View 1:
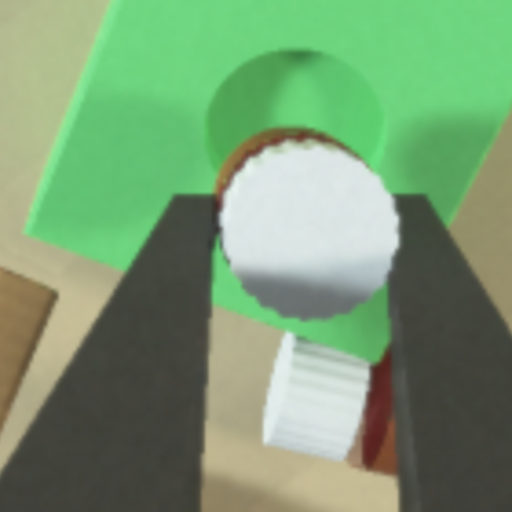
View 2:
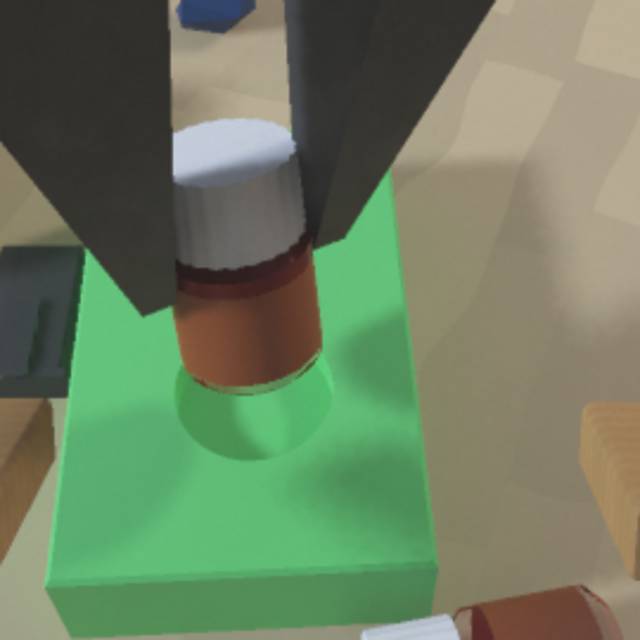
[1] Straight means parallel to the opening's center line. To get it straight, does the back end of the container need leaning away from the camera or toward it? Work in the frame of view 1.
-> Away from the camera

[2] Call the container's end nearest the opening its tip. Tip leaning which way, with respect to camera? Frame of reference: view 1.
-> Away from the camera.

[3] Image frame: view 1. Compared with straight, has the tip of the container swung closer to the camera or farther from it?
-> farther

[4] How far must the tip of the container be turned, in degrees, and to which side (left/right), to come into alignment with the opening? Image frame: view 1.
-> 4 degrees, right

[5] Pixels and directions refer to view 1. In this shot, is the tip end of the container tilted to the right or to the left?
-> It's tilted to the left.

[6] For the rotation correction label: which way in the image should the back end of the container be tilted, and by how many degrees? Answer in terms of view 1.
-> Left, 4°

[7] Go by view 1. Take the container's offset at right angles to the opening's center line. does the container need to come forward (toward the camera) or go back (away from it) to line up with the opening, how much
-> forward, 3.6 mm

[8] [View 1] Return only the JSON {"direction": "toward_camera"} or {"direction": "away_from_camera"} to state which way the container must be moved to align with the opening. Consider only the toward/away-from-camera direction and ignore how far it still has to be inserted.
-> {"direction": "toward_camera"}
